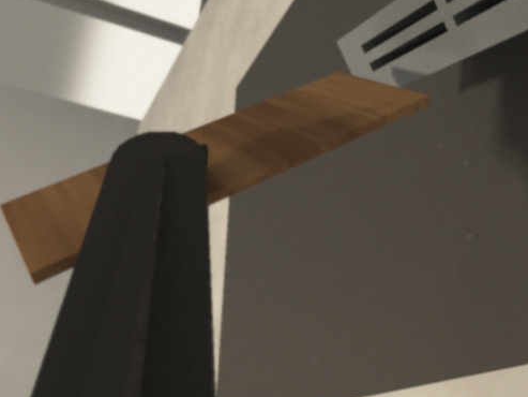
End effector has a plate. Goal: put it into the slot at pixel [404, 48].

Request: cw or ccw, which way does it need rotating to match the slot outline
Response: ccw
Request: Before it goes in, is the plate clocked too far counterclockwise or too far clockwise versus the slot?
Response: clockwise
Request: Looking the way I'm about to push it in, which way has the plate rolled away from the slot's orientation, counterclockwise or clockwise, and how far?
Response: Clockwise, 28°.
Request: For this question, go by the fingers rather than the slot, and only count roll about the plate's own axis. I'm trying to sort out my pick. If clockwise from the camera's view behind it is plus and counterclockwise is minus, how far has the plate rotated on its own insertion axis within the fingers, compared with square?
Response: -20°
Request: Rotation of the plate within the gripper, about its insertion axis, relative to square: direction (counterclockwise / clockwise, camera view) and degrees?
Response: counterclockwise, 20°
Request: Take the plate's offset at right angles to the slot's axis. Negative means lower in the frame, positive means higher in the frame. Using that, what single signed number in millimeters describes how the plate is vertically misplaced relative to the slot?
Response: -6.5 mm
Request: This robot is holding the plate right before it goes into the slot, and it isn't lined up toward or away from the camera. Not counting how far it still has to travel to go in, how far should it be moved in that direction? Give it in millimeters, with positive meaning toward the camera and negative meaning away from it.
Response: -6.0 mm
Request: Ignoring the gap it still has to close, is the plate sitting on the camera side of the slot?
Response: Yes
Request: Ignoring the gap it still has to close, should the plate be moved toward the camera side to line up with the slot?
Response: No
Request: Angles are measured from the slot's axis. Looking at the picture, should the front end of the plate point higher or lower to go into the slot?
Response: higher
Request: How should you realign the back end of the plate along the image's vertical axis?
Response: Tilt it down
